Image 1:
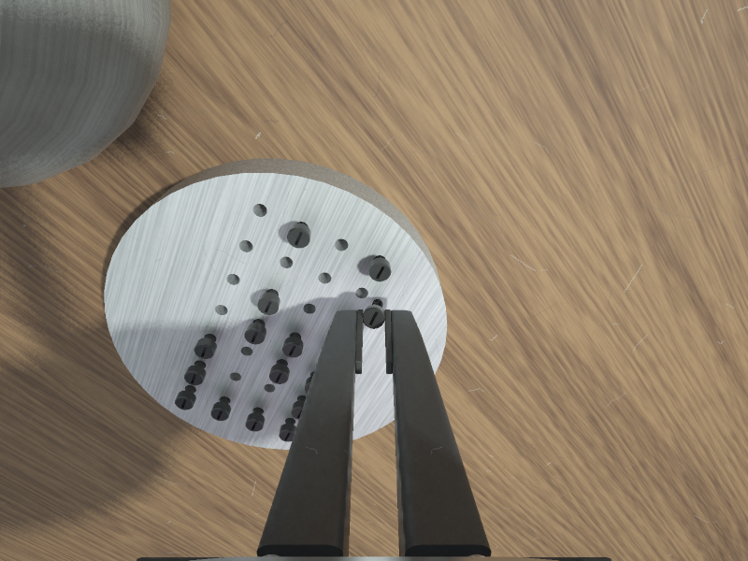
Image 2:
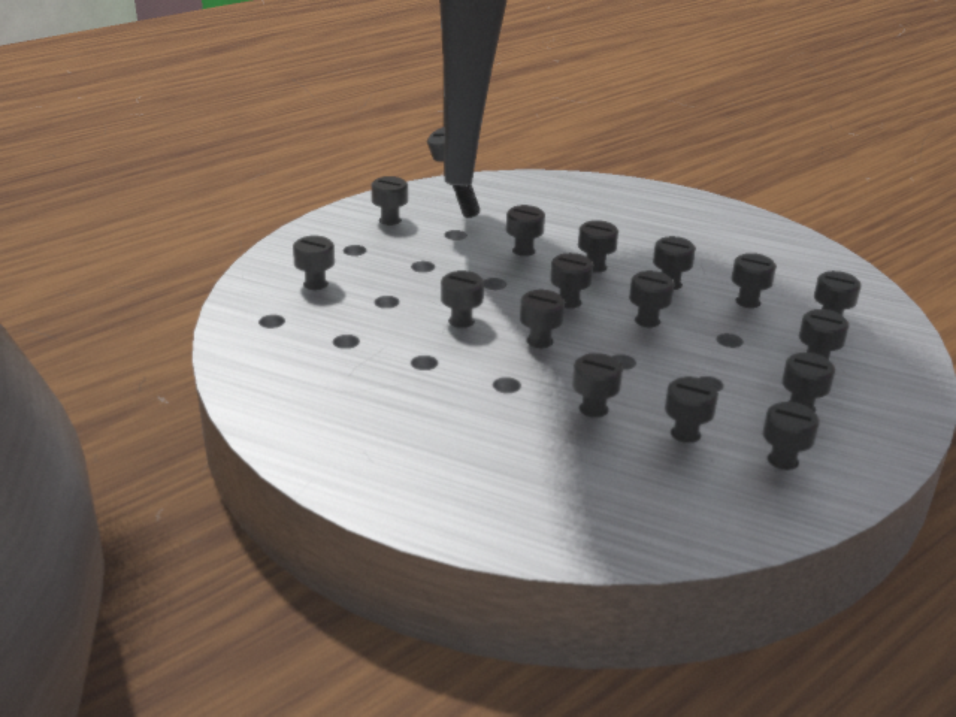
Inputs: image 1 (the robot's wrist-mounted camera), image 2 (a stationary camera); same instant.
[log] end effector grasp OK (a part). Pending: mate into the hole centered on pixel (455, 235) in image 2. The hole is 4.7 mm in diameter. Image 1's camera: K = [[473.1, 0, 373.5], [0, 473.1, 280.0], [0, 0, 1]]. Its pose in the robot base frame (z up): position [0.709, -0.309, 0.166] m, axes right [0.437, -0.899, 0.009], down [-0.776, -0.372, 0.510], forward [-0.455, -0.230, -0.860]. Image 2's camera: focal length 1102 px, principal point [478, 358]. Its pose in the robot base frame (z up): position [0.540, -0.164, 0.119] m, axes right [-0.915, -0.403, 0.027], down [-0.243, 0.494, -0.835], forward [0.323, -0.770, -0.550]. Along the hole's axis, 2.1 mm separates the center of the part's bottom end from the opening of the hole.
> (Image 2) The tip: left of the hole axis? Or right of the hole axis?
right
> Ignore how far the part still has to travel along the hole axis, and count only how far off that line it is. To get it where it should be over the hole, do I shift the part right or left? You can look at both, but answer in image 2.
left
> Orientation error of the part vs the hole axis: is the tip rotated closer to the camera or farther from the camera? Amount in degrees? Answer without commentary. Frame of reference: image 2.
6.2° farther
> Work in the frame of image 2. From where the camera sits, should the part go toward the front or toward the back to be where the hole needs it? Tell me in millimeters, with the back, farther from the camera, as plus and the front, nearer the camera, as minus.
-6.0 mm
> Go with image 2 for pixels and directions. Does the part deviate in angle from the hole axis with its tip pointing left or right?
right
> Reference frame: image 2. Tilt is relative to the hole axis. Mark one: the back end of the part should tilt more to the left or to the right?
right
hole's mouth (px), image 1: [361, 293]
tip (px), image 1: [377, 303]
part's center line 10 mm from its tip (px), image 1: [375, 311]
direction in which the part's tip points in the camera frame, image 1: [0.08, -0.21, 0.97]
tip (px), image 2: [471, 213]
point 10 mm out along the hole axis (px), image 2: [456, 190]
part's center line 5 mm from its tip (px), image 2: [464, 193]
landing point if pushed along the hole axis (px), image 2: [471, 222]
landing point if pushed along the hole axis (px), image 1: [377, 300]
